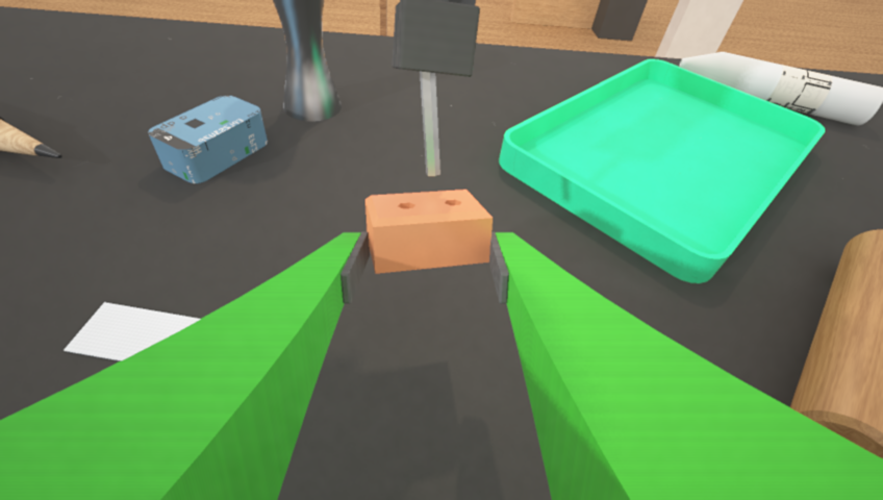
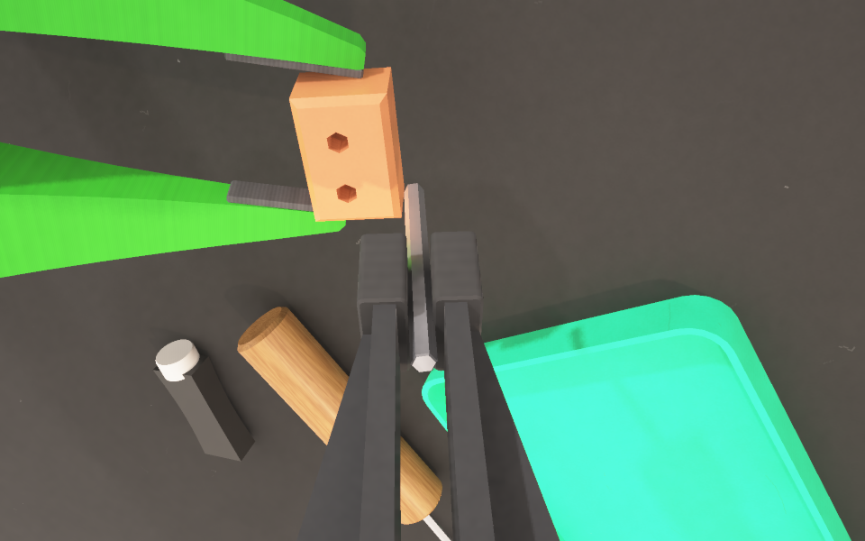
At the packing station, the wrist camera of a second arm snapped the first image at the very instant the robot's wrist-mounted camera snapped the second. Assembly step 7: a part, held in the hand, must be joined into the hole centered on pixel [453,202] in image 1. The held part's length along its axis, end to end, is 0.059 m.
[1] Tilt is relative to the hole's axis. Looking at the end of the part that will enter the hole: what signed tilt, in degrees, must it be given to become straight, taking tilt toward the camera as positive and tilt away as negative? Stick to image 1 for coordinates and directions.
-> -3°
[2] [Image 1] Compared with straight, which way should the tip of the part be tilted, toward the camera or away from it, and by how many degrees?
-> Away from the camera, 3°
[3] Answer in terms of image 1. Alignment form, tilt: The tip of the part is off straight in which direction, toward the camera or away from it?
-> The tip is off straight by 3° toward the camera.
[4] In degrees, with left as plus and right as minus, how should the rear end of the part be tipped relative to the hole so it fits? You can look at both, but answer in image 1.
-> -4°
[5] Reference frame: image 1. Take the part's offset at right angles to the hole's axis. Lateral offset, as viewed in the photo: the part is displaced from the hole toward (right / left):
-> Left
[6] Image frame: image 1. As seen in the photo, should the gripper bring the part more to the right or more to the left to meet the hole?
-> It should bring it more to the right.
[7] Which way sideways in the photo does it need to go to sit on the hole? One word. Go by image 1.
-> right
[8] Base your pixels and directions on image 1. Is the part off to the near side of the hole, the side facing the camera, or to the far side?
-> far
